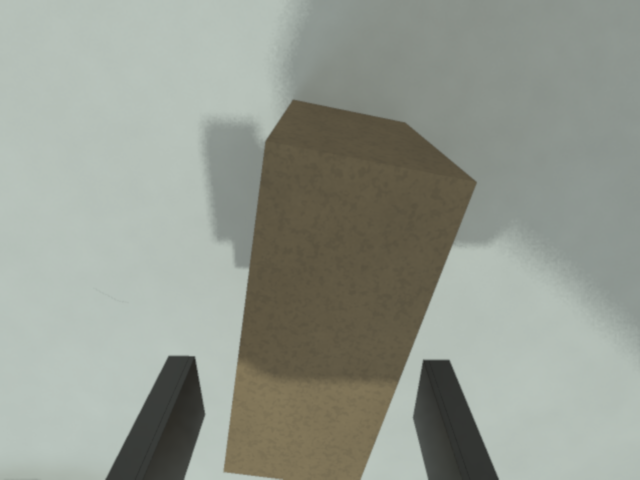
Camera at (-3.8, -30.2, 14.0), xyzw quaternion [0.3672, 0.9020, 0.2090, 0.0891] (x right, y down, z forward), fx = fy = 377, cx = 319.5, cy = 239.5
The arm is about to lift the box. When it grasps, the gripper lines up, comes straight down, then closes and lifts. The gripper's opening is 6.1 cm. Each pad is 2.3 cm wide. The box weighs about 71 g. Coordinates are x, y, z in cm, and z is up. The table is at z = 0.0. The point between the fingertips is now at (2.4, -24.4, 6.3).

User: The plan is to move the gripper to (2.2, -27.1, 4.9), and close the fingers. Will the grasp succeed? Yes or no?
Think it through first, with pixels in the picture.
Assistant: Open fingertips: (144, 298) and (353, 301)
Their height above the table: 4.9 cm
Way in: a finger hits the box at (367, 313).
Answer: No
